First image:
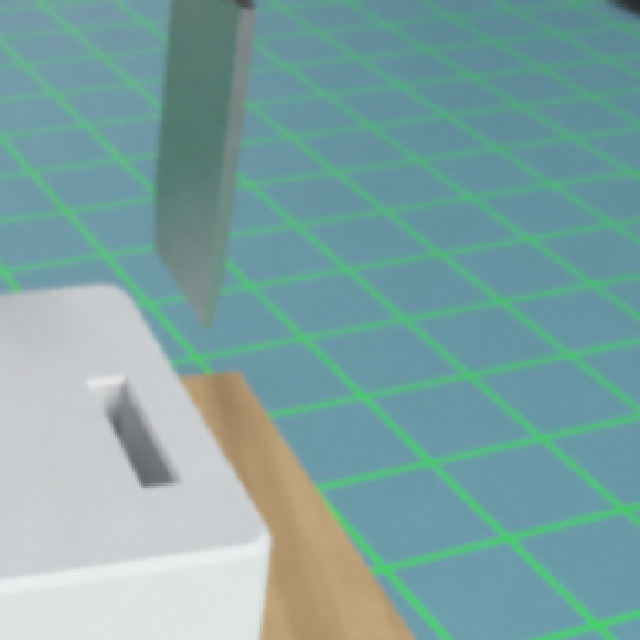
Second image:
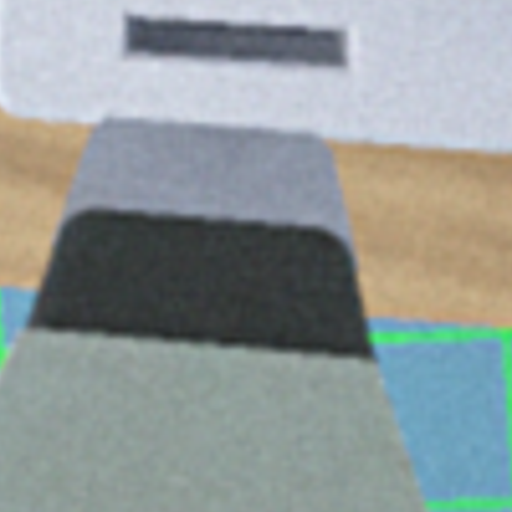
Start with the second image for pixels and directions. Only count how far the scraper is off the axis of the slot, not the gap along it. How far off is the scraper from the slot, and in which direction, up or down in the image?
5 mm down

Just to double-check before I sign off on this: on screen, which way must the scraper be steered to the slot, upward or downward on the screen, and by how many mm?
Upward, 5 mm

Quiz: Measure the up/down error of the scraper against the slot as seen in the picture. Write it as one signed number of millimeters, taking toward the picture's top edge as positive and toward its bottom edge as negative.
-5 mm

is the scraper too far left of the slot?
yes

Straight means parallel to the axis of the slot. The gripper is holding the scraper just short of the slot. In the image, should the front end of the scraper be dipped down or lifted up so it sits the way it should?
down
